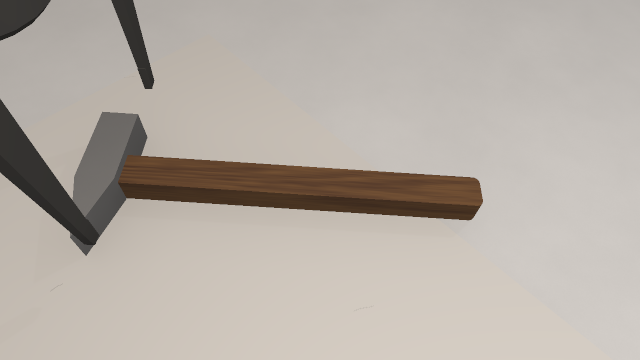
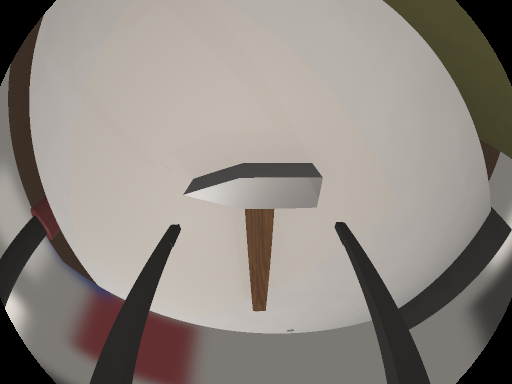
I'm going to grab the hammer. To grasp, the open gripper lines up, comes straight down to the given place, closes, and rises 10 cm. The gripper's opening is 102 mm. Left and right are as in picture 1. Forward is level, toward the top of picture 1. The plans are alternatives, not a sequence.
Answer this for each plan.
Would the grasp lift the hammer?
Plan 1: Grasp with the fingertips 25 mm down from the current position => Yes
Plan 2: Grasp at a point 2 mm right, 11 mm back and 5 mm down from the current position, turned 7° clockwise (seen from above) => No
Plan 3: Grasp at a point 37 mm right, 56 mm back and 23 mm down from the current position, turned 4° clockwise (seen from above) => No
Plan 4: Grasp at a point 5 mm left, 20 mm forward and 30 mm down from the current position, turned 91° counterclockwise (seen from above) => Yes
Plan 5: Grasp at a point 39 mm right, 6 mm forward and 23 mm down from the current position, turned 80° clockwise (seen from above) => No
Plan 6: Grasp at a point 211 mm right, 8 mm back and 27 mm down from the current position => No
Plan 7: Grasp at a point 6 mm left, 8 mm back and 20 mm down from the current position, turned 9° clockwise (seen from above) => Yes
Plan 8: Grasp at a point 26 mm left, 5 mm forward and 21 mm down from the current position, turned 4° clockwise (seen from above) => No
